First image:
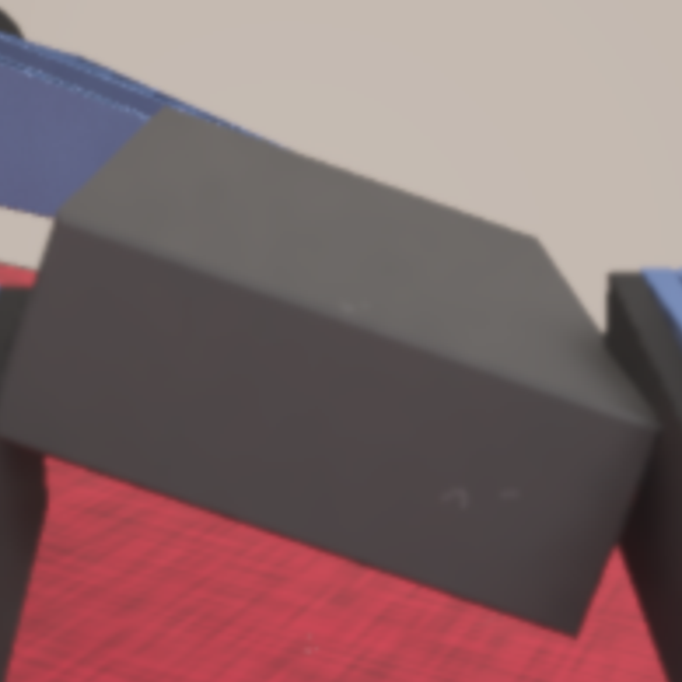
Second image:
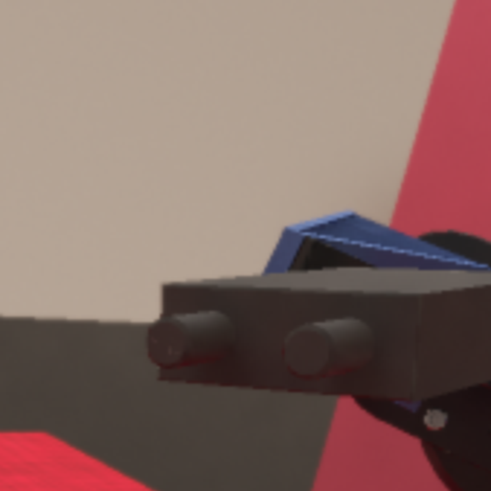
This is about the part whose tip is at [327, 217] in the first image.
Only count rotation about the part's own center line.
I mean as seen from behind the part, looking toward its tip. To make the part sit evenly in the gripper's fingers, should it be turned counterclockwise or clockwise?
Counterclockwise
